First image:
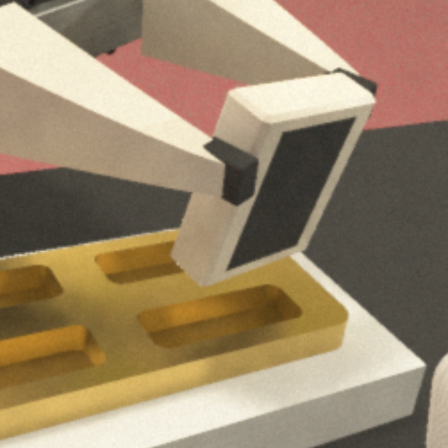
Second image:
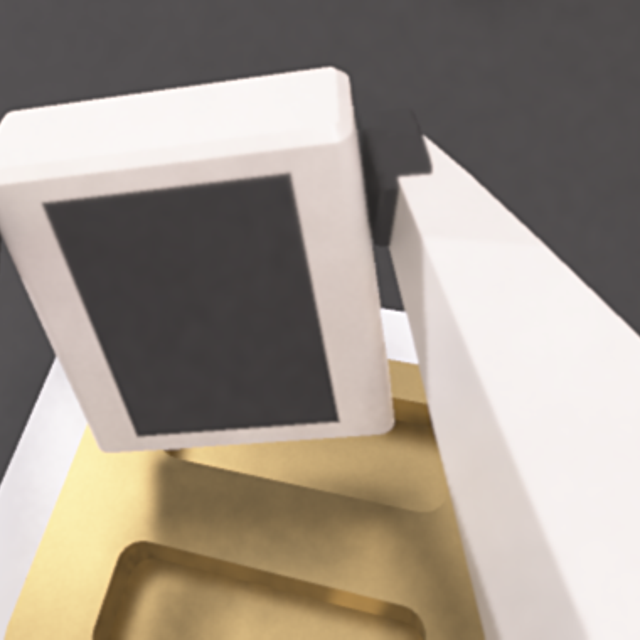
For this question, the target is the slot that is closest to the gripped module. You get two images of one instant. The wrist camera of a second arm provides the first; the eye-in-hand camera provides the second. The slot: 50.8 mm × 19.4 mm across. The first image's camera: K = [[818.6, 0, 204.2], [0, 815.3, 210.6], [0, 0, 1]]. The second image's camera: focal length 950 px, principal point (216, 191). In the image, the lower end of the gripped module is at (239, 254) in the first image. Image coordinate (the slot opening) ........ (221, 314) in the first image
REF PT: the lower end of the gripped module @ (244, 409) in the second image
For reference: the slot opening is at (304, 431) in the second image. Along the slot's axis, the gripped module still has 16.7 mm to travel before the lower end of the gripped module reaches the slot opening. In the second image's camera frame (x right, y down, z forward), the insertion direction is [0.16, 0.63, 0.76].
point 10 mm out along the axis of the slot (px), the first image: (225, 286)
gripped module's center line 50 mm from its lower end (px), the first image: (297, 116)
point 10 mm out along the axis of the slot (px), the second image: (299, 405)
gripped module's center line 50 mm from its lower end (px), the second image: (174, 165)
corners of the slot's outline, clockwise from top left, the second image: (185, 358), (459, 409), (443, 517), (153, 453)
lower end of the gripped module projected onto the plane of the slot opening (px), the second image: (257, 452)
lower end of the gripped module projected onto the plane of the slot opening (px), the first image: (233, 299)
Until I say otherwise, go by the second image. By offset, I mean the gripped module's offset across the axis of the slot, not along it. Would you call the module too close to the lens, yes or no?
Yes
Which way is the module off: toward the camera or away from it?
Toward the camera, 1.7 mm.
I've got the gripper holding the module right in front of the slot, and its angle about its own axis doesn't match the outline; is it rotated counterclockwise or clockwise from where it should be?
It's rotated 15° counterclockwise from where it should be.
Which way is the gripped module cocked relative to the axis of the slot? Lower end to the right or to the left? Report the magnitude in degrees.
right, 1°
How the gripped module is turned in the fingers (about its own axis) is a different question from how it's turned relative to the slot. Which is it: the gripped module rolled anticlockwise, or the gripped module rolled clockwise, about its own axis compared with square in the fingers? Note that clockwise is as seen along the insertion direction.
clockwise
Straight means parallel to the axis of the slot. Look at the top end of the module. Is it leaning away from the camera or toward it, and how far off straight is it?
Away from the camera, 13 degrees
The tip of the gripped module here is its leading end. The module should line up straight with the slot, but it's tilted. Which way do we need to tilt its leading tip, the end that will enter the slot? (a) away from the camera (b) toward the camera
a
